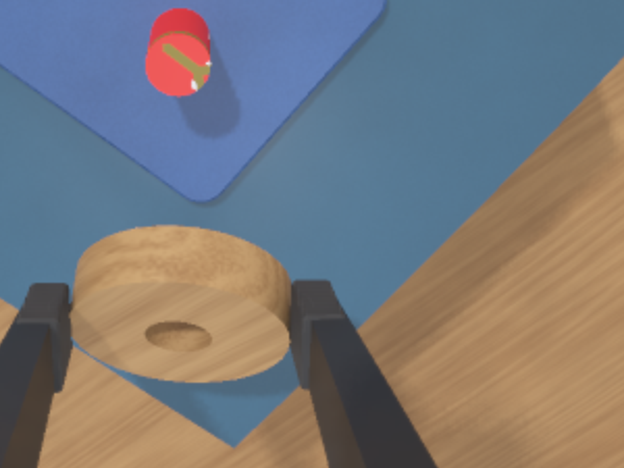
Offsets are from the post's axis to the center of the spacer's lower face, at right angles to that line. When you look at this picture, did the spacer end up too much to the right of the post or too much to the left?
right
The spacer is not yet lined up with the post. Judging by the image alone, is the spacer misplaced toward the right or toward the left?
Toward the right
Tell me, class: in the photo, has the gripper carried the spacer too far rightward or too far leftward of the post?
It has carried it too far rightward.
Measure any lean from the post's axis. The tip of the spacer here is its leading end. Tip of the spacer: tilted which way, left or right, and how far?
3° to the right
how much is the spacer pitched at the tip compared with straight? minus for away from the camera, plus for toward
+31°
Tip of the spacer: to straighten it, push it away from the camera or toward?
Away
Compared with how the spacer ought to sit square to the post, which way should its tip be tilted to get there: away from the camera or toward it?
Away from the camera
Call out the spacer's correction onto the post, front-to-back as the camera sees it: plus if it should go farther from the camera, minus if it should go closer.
-40.5 mm
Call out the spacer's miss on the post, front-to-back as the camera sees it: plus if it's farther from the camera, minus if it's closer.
+40.5 mm
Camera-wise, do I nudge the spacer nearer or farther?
nearer
